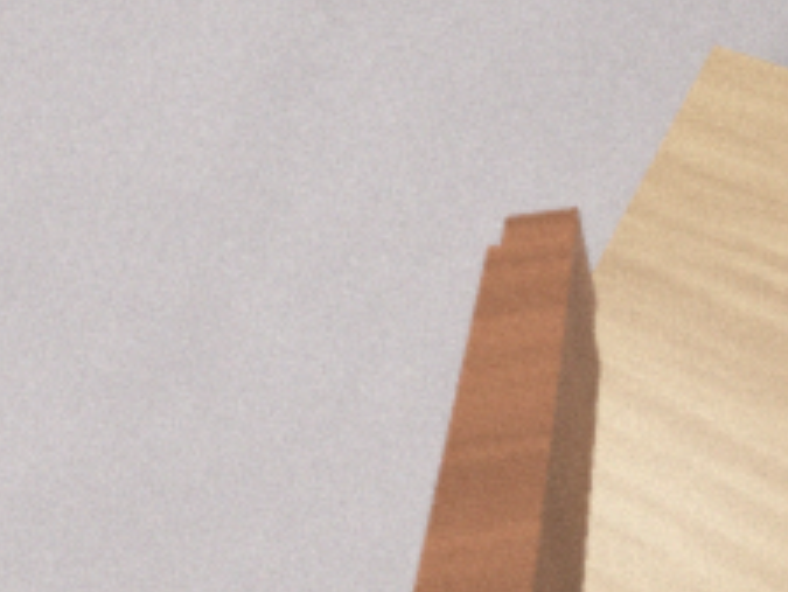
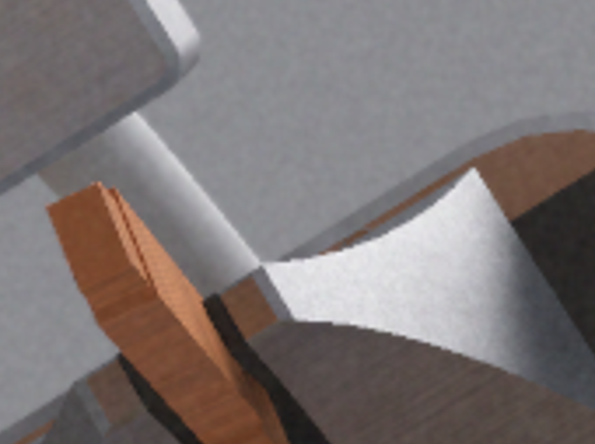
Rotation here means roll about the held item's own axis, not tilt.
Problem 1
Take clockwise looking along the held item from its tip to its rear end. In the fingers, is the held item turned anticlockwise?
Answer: No
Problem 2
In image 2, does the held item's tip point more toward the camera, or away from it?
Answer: Toward
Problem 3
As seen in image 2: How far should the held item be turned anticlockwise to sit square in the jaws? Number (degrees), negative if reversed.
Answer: 7
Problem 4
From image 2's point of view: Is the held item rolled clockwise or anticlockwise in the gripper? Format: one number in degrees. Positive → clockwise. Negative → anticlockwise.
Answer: 7
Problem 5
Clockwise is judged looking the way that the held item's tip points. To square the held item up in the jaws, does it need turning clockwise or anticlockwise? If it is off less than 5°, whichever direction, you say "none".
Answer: Clockwise
